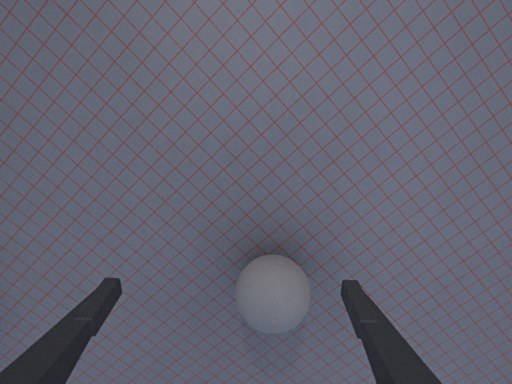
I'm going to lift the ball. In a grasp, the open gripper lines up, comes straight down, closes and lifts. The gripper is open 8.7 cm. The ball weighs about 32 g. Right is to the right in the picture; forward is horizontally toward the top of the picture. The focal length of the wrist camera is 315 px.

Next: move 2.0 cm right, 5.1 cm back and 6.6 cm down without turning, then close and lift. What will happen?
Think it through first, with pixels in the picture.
Open fingertips: (204, 288) and (338, 290)
Their height above the table: 1.7 cm
Way in: clear.
The fingers overlap it by 3.0 cm from their tips.
Width at the pads: 4.6 cm
Once gripped, the pads press on it head-on.
Weight: about 32 g
Center of mass: (272, 292), 0.2 cm horizontally from the middle of where it's gripped
The pads can hold that.
Answer: It's held firmly, and lifts cleanly.
